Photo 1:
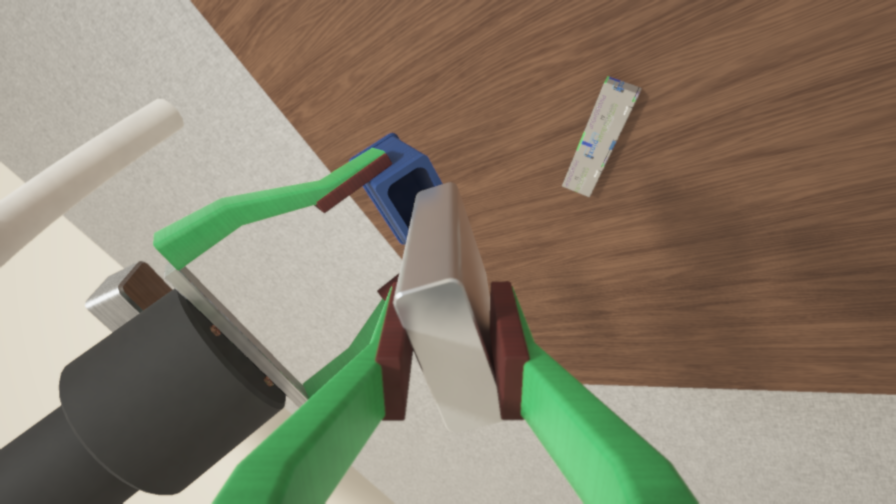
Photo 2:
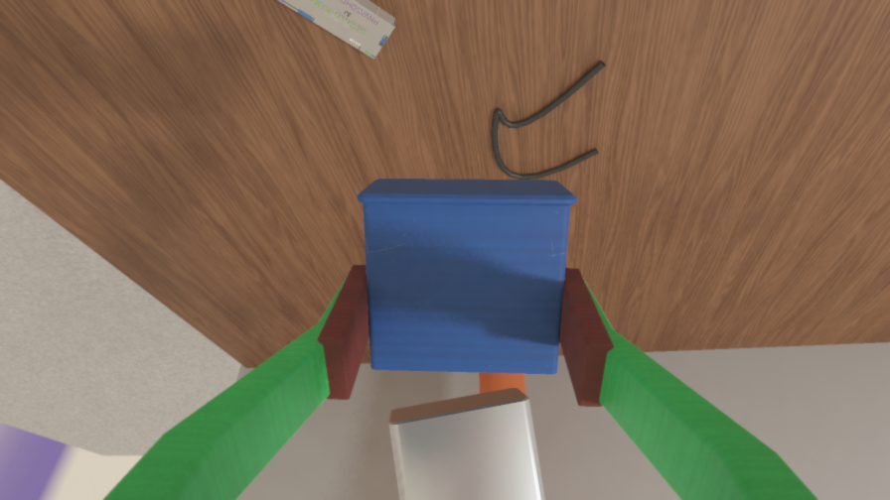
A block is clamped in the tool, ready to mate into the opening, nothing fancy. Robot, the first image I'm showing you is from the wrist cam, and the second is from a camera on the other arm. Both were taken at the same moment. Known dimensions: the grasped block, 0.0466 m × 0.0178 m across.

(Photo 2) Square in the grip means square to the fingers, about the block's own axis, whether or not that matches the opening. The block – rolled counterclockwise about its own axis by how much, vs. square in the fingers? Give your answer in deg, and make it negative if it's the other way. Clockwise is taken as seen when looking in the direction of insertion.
17.4
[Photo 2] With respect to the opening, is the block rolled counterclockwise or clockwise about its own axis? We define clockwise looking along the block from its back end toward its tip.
Clockwise
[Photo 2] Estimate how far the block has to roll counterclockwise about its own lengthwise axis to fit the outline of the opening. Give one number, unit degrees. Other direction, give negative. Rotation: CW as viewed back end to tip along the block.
10.1
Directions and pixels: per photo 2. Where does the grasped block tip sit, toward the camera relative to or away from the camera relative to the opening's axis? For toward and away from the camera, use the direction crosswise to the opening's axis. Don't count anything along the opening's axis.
Away
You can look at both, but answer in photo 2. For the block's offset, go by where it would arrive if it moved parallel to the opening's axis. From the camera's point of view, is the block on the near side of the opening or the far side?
The far side.
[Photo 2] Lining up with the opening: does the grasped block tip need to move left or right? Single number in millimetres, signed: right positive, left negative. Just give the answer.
1.8
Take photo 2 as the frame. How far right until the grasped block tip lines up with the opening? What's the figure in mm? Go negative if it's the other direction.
1.8
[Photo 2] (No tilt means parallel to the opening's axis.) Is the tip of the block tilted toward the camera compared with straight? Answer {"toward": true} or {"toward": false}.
{"toward": false}
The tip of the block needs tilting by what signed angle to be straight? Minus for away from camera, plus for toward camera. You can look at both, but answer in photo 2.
+19.6°
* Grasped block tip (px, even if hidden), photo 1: (452, 237)
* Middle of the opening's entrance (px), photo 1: (429, 220)
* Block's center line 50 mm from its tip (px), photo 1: (453, 295)
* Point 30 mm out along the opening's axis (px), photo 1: (454, 243)
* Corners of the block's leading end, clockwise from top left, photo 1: (415, 193), (454, 181), (486, 277), (450, 288)
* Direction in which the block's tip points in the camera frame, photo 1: [0.00, -0.40, 0.92]
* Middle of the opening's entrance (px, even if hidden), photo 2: (463, 349)
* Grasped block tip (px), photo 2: (457, 403)
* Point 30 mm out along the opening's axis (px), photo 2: (462, 428)
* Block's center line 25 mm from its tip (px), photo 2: (468, 478)
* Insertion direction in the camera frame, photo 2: [0.00, -0.96, -0.29]
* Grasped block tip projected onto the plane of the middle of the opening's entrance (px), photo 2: (458, 347)
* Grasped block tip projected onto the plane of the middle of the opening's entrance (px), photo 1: (434, 221)
